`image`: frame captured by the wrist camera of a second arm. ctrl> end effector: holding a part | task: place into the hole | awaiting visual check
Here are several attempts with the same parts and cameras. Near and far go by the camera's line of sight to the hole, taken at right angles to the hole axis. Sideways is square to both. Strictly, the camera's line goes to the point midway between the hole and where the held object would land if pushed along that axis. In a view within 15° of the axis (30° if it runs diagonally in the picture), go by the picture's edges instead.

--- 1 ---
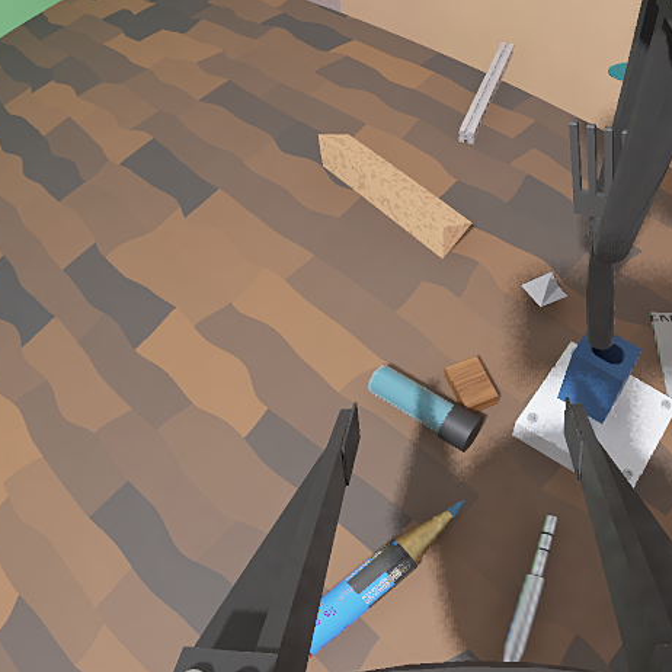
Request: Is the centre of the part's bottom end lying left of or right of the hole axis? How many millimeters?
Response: Left, 4.2 mm

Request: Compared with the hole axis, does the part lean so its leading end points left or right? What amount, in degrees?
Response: Right, 11°

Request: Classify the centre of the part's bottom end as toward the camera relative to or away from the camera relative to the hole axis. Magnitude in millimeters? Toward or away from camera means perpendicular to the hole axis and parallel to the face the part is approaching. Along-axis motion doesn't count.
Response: Away, 0.5 mm

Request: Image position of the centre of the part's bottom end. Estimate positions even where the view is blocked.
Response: (599,345)

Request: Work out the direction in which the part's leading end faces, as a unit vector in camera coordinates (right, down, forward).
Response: [0.18, 0.53, 0.83]

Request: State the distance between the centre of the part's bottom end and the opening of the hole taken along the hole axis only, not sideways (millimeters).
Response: 0.8 mm

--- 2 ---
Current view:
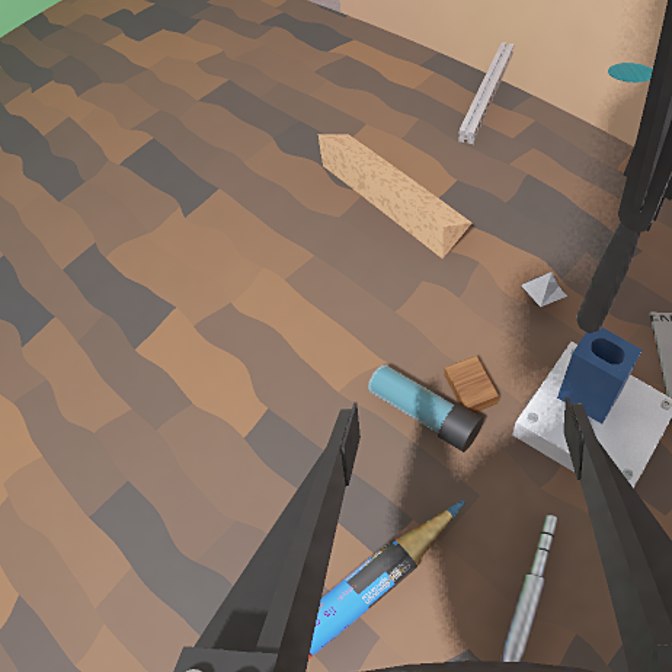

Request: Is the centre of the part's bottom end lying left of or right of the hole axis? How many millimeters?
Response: Left, 12.3 mm

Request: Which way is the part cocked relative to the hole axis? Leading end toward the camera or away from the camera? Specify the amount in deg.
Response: Toward, 7°

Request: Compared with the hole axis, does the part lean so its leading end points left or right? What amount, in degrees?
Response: Left, 4°

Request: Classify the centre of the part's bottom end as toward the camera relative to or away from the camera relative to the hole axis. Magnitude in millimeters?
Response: Away, 2.1 mm

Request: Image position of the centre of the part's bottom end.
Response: (585,328)

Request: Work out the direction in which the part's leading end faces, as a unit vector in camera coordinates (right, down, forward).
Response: [-0.12, 0.58, 0.81]

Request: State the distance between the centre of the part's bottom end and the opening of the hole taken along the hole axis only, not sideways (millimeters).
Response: 6.9 mm

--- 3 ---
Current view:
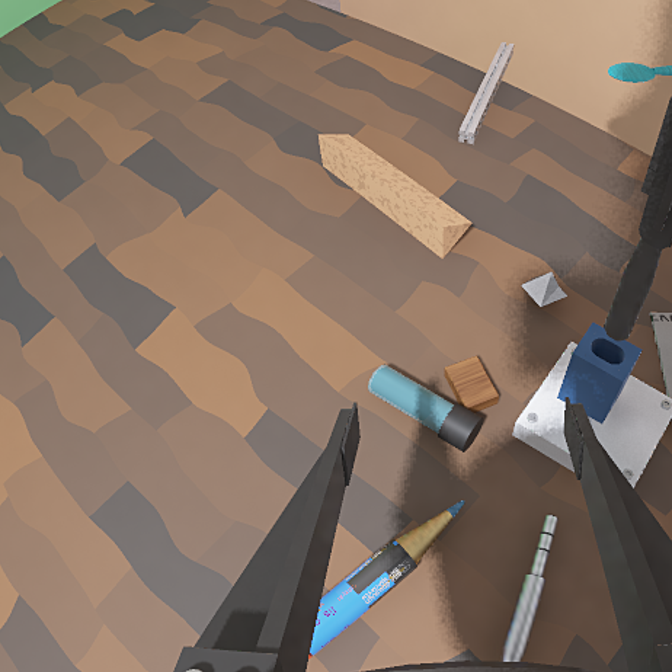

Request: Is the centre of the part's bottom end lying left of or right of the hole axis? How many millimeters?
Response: 0.0 mm

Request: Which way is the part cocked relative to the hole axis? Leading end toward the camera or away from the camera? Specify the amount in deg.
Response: 0°

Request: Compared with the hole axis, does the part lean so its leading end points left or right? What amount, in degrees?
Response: 0°

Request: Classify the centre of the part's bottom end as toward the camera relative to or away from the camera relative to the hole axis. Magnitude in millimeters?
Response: 0.0 mm

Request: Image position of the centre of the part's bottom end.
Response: (614,335)

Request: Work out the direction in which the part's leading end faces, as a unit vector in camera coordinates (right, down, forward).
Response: [-0.02, 0.51, 0.86]

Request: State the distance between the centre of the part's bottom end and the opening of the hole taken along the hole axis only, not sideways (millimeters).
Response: 11.9 mm
